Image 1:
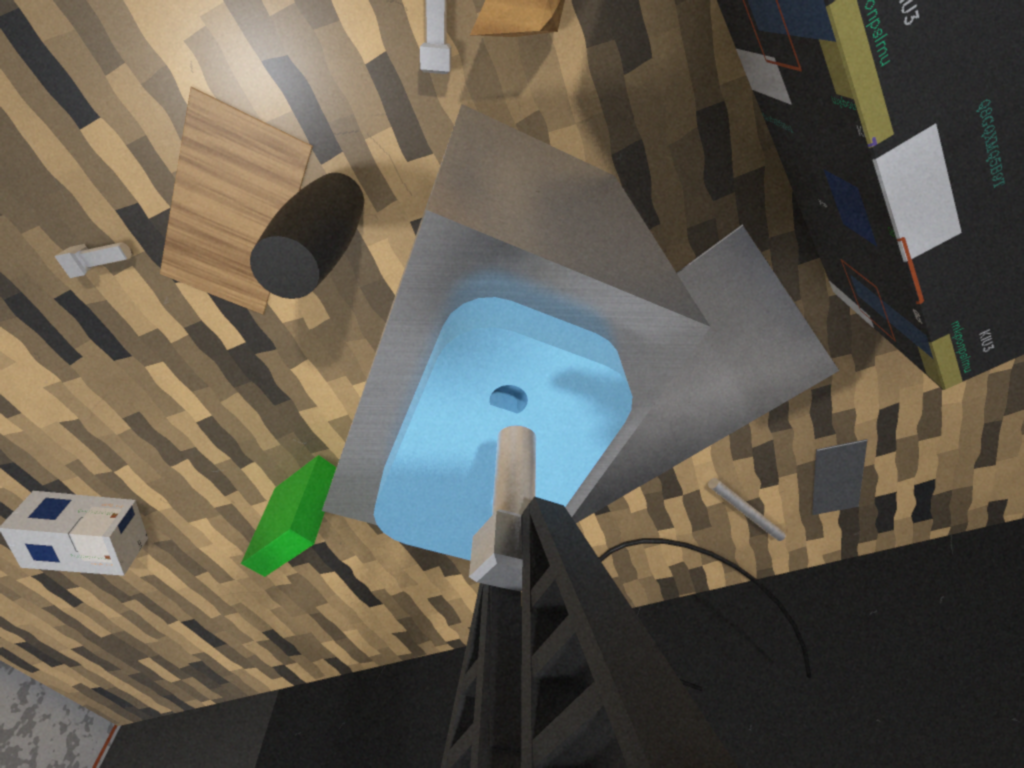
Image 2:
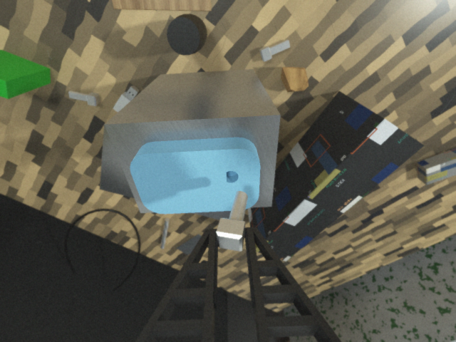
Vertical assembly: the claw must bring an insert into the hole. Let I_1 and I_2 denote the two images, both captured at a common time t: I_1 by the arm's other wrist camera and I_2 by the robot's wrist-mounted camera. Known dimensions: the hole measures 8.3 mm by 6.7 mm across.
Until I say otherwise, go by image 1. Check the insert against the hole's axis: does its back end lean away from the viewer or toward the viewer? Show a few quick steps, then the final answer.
Leading end at (517, 435)
20 mm back along its center line: (512, 534)
If it were straight, that would be at (520, 518)
The difference has a component of 19.0 px away from the viewer
At about 4.13 px/mm, that's 19.0 / 4.13 = 4.6 mm
Its back end leans asin(4.6 / 20) = 13° that way, so its leading end points toward the viewer
=> Away
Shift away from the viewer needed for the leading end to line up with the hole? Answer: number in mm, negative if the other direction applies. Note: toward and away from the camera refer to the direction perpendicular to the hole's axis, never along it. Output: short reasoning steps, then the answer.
Image 1: leading end at (517, 435), hole at (508, 400)
Image 2: leading end at (240, 195), hole at (231, 177)
Let g be the gap along the axis, d the offset away from image 1's camera, and s the offset to the right in image 1
s ≈ 1.5 mm
In image 1 it looks 6.6 mm out along the axis: 0.6 g + 0.8 d - 0.01 s = 6.6
In image 2 it looks 4.3 mm across the axis (right is positive): -0.91 d + 0.42 s = 4.3
Solving: g = 16.4 mm, d = -4.0 mm
=> 4.0
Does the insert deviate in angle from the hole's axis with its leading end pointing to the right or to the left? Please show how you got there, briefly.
Leading end at (517, 435)
20 mm back along its center line: (512, 534)
If it were straight, that would be at (520, 518)
The difference has a component of 8.3 px to the left
At about 6.21 px/mm, that's 8.3 / 6.21 = 1.3 mm
Its back end leans asin(1.3 / 20) = 4° that way, so its leading end points to the right
=> Right
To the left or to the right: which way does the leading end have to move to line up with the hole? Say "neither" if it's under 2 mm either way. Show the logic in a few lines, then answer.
Leading end at (517, 435), hole at (508, 400)
Gap along the axis ≈ 16.3 mm
Pushed straight in, it lands at (514, 385)
Its miss has a component of 6.8 px to the right
Scale that way ≈ 4.67 px/mm
Offset = 6.8 / 4.67 = 1.5 mm
=> neither
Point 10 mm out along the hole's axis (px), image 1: (509, 430)
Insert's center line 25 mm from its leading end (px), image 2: (230, 238)
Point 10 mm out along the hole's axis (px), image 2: (231, 188)
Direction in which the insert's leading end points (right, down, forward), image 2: [0.21, -0.60, 0.77]
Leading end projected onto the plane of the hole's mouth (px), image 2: (238, 176)
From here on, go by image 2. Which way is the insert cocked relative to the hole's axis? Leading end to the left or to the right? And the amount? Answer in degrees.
Right, 14°
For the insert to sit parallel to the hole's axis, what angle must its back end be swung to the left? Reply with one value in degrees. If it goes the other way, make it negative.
-14
